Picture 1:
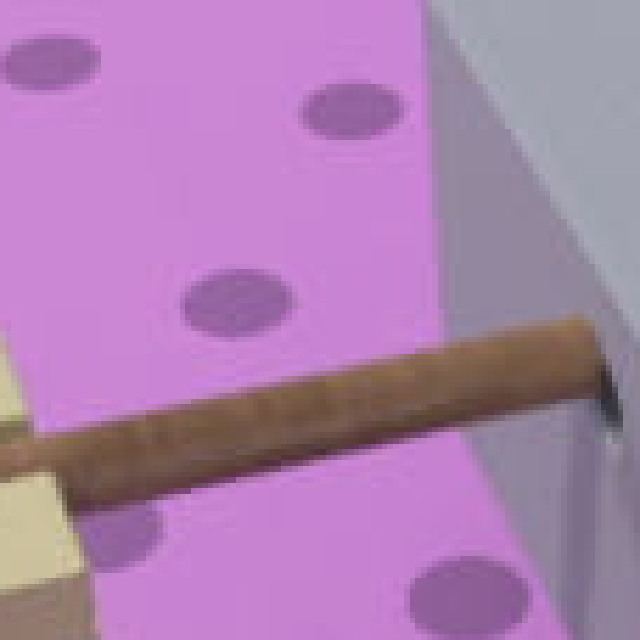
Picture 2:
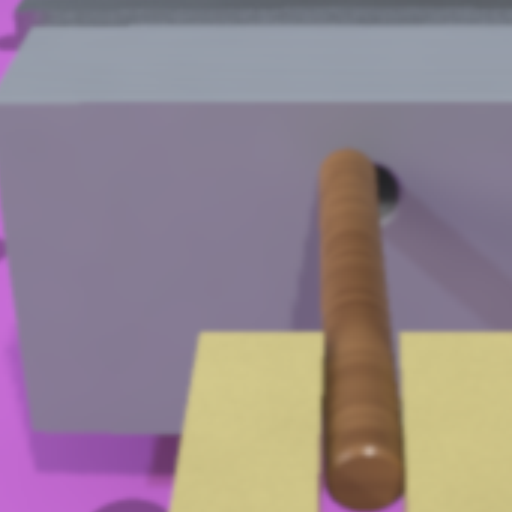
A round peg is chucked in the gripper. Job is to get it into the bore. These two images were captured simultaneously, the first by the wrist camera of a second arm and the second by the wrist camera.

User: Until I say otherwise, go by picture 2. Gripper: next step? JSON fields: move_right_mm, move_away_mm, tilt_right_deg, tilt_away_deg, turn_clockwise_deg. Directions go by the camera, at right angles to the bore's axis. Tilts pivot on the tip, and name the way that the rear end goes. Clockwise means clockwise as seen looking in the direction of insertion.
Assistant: {"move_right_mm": 2.6, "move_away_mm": 3.3, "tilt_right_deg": -2, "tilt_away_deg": 2, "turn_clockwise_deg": 0}
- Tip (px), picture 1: (589, 354)
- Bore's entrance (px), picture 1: (604, 401)
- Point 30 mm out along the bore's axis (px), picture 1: (259, 487)
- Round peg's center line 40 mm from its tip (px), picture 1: (123, 462)
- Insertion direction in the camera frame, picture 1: [0.92, -0.25, 0.30]
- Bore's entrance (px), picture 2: (367, 195)
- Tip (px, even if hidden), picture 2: (347, 173)
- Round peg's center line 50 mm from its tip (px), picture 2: (360, 388)
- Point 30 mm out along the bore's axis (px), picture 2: (368, 322)
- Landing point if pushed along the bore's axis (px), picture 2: (347, 172)
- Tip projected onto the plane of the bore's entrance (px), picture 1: (592, 353)

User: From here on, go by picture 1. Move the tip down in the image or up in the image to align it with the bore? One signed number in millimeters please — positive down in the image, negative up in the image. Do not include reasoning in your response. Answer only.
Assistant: 4

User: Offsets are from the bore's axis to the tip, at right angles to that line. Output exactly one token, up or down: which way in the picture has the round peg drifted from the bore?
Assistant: up
